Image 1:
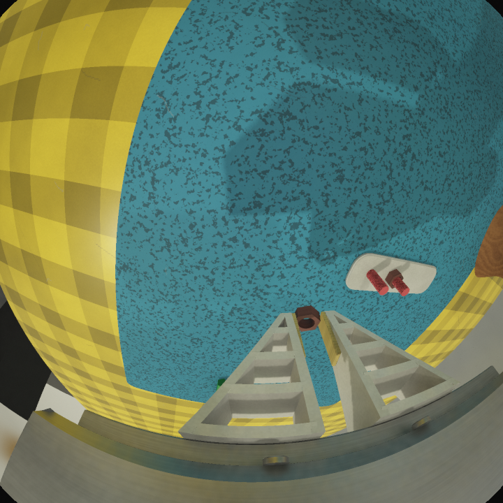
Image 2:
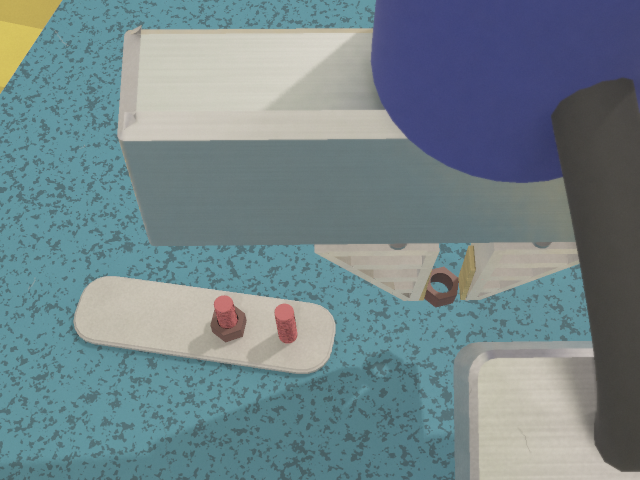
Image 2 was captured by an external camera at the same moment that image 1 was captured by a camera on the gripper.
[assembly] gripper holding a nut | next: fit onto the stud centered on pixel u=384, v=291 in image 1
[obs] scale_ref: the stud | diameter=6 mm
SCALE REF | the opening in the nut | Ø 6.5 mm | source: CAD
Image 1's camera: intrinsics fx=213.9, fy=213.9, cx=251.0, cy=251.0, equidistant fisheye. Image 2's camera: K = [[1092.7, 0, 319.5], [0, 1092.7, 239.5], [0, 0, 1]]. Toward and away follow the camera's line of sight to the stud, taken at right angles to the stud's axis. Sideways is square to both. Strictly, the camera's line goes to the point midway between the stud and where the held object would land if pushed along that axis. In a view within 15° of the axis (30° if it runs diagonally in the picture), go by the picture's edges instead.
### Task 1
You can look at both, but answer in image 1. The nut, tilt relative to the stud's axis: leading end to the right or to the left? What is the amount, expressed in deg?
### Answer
Right, 9°
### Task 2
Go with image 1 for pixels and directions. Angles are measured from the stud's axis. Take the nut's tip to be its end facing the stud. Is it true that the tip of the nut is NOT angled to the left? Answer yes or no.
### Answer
yes
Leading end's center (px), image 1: [305, 313]
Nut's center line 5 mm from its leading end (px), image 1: [306, 323]
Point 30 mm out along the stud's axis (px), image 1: [416, 335]
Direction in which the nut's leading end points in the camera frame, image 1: [0.13, -0.51, 0.85]
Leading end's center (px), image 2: [437, 291]
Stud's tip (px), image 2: [284, 311]
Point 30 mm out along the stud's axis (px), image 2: [274, 259]
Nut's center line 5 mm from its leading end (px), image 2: [441, 282]
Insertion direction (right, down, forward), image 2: [0.05, 0.53, 0.85]
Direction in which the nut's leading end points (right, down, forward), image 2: [-0.14, 0.54, 0.83]
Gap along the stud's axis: 7.4 mm
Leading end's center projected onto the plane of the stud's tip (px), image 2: [436, 304]
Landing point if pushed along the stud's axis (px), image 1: [301, 301]
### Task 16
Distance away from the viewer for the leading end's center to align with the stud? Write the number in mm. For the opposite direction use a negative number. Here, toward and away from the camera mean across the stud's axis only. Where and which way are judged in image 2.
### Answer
-0.3
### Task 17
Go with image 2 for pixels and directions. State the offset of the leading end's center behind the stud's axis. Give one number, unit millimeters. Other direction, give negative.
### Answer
0.3
